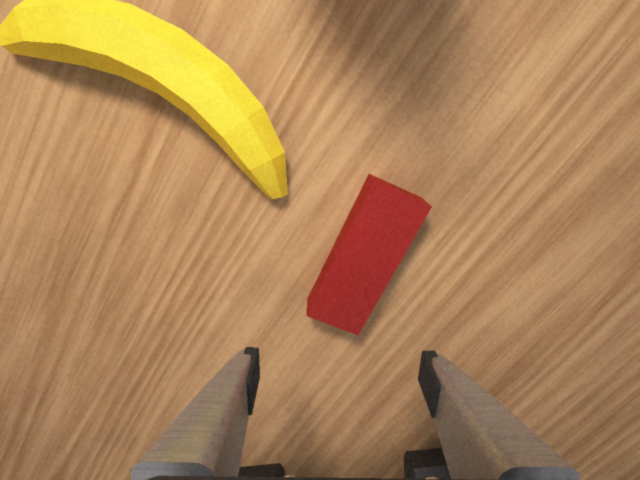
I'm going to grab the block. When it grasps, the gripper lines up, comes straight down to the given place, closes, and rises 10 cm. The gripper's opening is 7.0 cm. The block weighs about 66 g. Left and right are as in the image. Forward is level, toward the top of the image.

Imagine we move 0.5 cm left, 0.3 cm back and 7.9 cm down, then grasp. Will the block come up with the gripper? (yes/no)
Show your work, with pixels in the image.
Open fingertips: [270, 282] and [378, 285]
Their height above the table: 0.9 cm
Way in: a finger hits the block at [387, 283].
Answer: no
